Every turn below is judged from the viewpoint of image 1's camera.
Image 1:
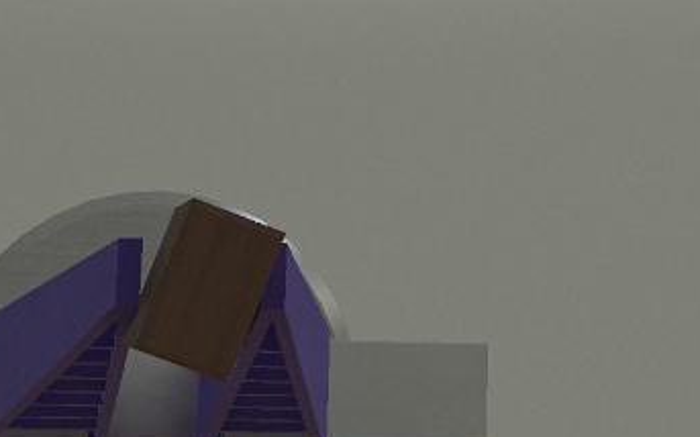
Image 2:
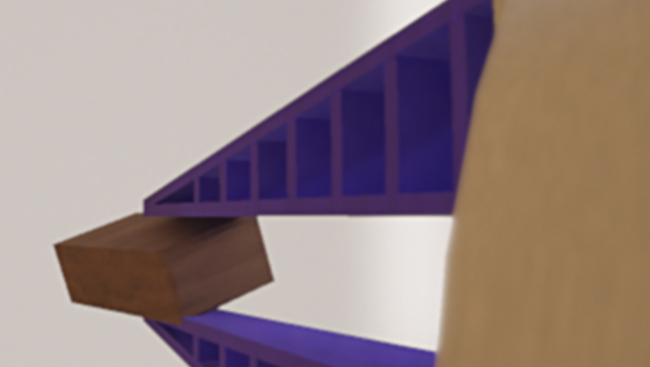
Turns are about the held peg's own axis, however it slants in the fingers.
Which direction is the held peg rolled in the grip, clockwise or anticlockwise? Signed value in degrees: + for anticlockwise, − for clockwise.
-19

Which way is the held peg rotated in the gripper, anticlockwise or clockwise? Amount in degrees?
Clockwise, 19°
